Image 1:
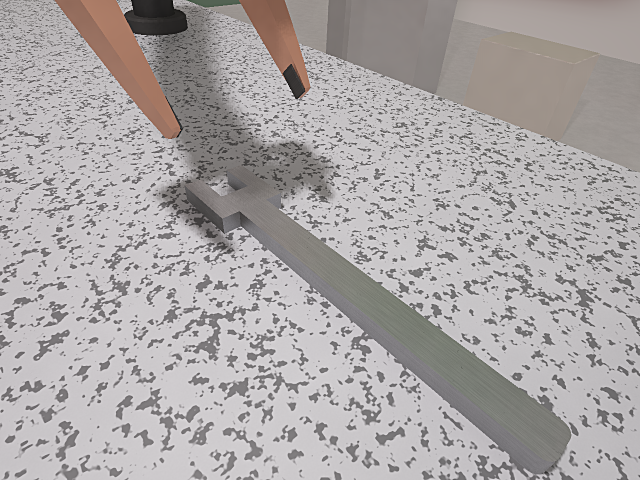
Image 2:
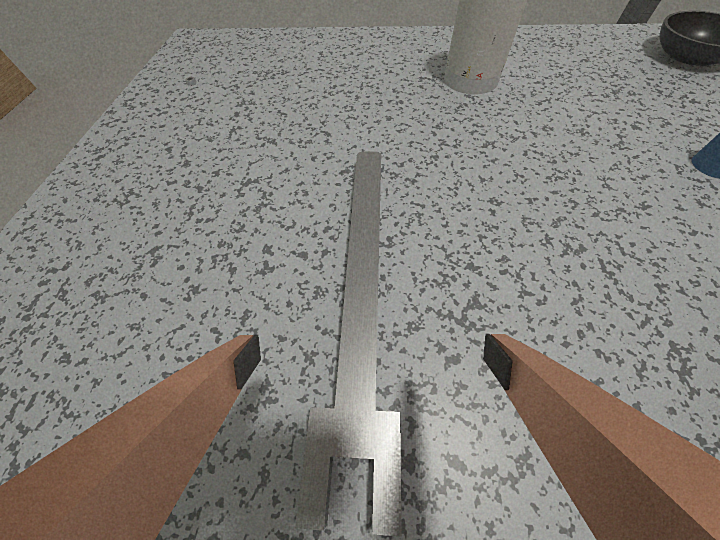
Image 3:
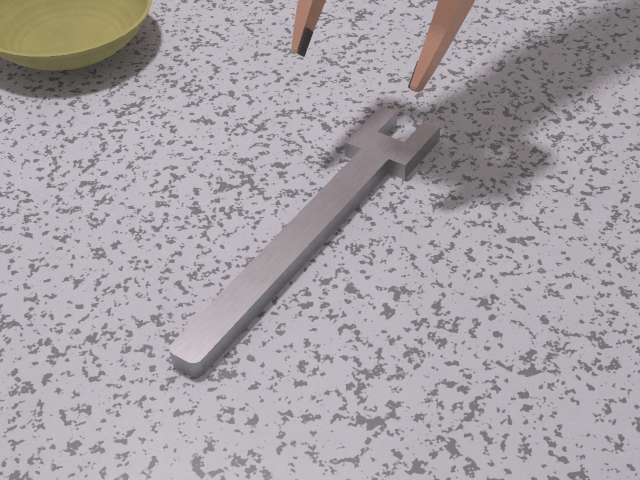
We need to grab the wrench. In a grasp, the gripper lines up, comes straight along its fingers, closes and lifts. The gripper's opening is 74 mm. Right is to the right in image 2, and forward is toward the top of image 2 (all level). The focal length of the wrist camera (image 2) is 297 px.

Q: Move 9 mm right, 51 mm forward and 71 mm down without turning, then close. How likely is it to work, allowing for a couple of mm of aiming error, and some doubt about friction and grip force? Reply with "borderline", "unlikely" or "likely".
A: likely

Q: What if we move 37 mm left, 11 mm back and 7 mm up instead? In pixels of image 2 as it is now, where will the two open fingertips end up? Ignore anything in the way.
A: [123, 378] and [370, 379]

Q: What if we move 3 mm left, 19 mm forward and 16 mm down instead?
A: [274, 312] and [454, 311]

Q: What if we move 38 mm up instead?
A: [205, 296] and [541, 293]

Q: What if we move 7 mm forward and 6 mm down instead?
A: [268, 332] and [474, 331]

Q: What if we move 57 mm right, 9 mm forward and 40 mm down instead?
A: [412, 351] and [576, 351]

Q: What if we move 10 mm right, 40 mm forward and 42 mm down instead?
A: [317, 294] and [459, 293]

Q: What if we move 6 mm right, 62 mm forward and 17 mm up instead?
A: [288, 177] and [479, 173]
